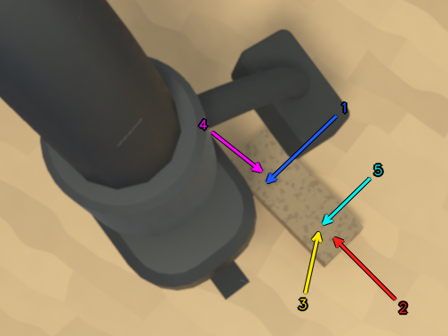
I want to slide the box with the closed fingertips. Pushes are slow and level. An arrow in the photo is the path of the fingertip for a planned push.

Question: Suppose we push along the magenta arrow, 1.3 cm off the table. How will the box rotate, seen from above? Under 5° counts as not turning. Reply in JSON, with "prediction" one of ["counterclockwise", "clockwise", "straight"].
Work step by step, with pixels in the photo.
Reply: The push goes from (212, 132) to (260, 170).
In the photo, it goes mostly right.
The center of mass is at (294, 198).
The push's line passes through the center of mass.
Pushing right, through the center of mass, slides it with almost no turn.
Answer: {"prediction": "straight"}
